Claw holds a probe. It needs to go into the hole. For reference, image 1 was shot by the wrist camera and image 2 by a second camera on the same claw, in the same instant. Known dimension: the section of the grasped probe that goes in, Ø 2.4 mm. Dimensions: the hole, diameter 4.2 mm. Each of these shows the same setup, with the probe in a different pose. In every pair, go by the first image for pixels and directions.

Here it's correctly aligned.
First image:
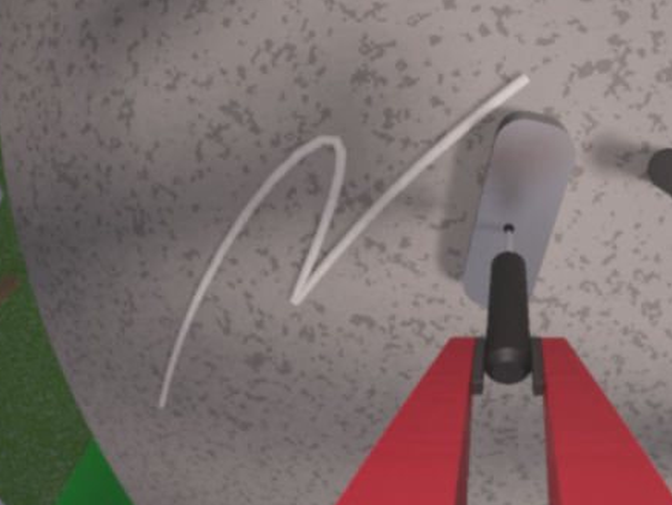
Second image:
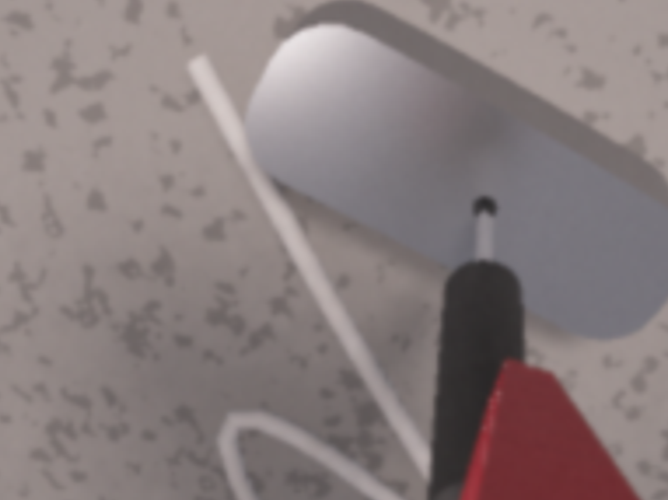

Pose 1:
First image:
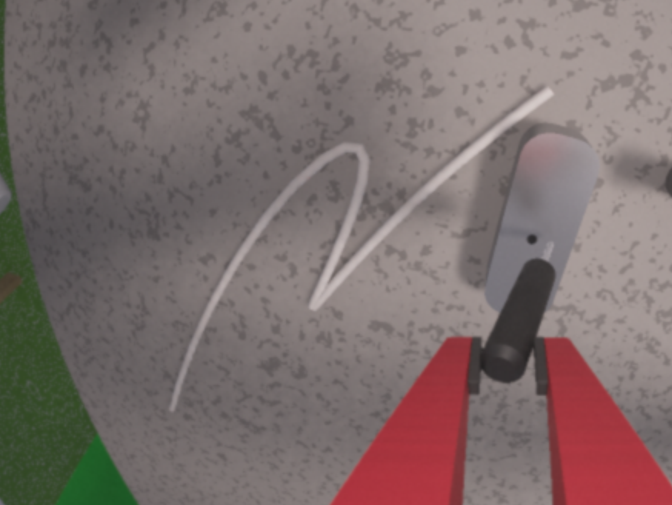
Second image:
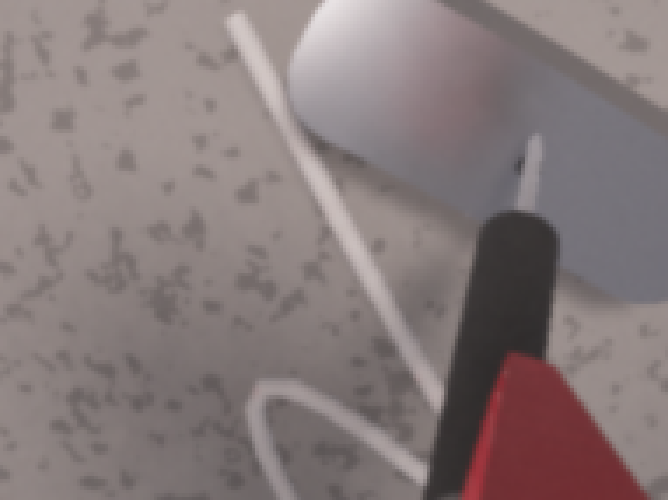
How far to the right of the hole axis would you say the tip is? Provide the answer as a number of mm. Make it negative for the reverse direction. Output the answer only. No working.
+7.1
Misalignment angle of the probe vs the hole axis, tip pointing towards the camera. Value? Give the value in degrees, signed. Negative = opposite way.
-5
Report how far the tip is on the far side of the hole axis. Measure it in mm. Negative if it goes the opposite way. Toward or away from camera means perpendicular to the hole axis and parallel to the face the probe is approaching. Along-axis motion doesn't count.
-0.1
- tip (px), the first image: (551, 241)
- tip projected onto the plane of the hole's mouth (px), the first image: (550, 236)

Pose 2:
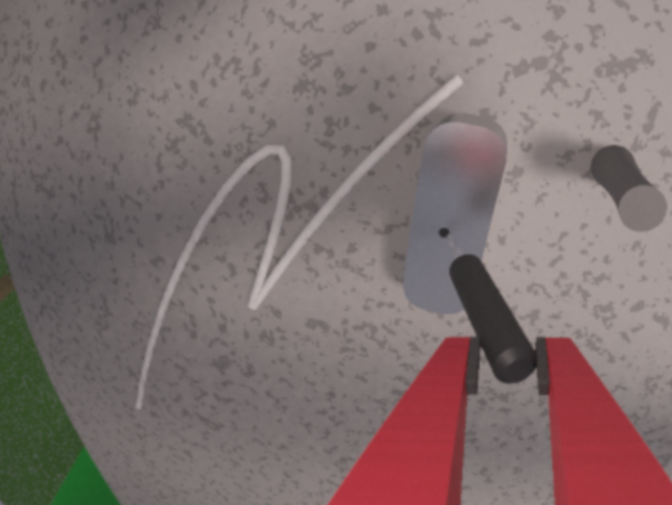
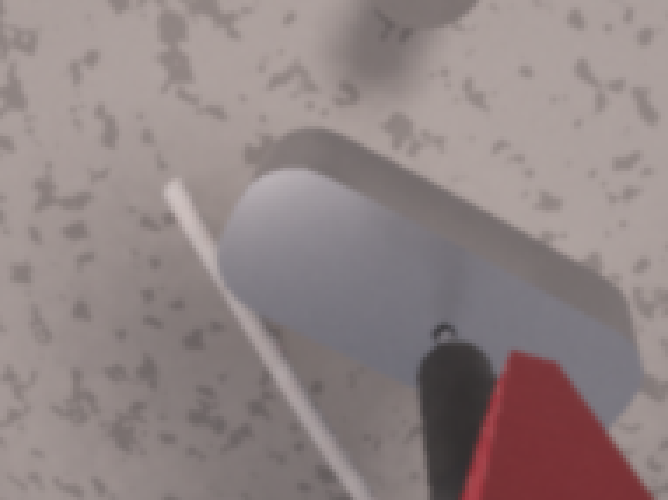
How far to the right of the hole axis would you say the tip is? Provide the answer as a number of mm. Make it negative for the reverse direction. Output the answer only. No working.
+1.5
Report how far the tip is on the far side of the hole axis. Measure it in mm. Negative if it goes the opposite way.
-0.8
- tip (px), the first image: (447, 234)
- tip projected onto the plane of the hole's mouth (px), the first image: (448, 232)

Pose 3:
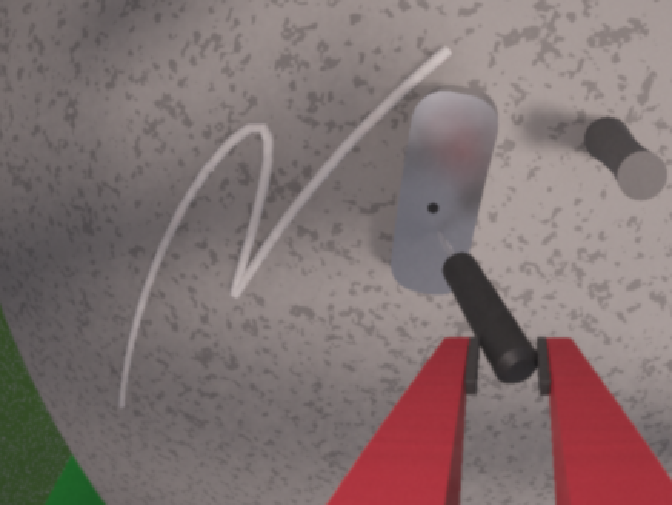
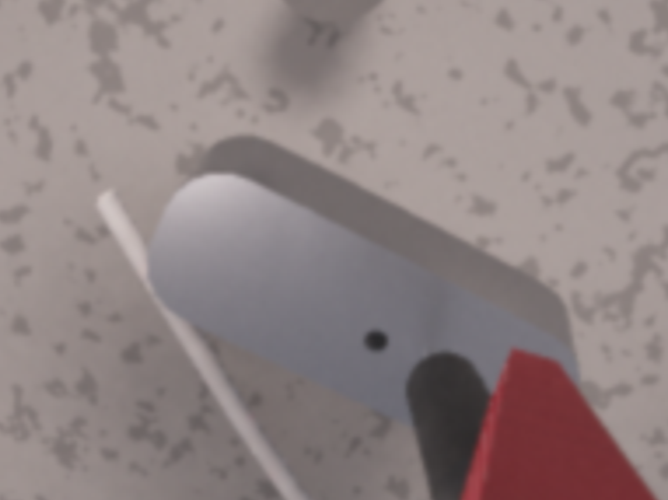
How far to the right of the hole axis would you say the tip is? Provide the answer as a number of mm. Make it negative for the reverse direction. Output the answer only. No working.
+3.8
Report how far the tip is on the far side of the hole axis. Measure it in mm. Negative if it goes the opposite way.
+8.1
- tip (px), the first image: (438, 231)
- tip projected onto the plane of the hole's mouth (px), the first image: (438, 231)

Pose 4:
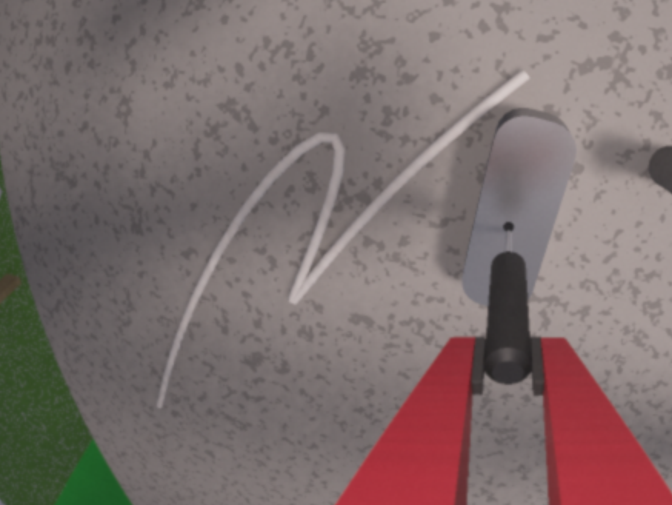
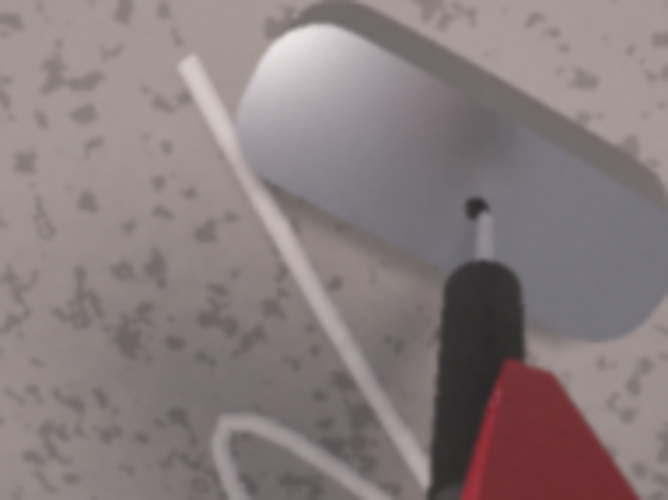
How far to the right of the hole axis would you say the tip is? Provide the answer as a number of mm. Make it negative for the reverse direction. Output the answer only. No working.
+0.1
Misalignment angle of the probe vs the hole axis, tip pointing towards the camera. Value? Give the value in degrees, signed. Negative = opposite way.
0
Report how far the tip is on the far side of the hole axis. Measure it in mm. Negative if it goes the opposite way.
+1.3
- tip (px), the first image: (508, 230)
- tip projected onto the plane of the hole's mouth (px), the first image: (508, 230)

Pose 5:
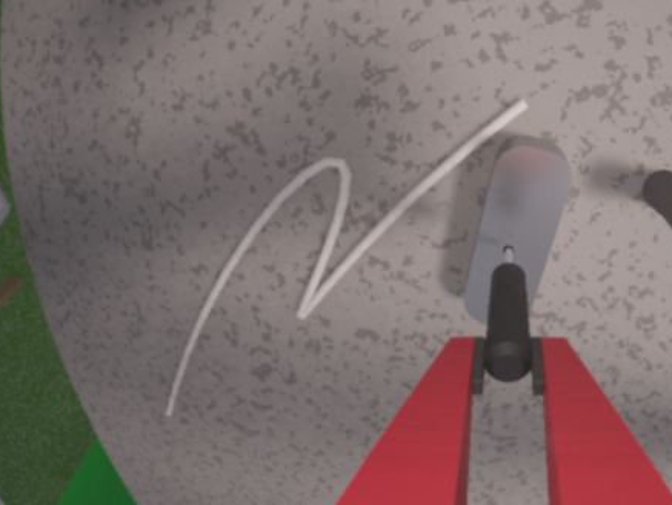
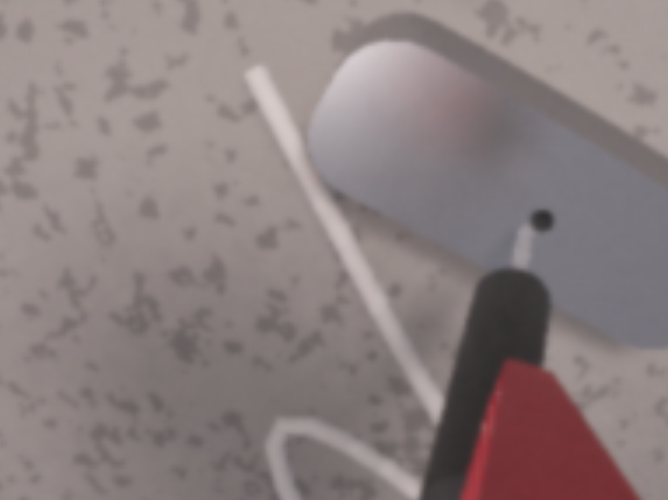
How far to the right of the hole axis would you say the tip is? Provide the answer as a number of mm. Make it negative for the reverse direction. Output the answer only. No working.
+0.3
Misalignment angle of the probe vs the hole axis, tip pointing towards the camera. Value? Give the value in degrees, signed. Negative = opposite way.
-6
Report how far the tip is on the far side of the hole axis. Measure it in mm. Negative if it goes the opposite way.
-2.8
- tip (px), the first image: (508, 248)
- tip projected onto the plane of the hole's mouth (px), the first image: (508, 243)
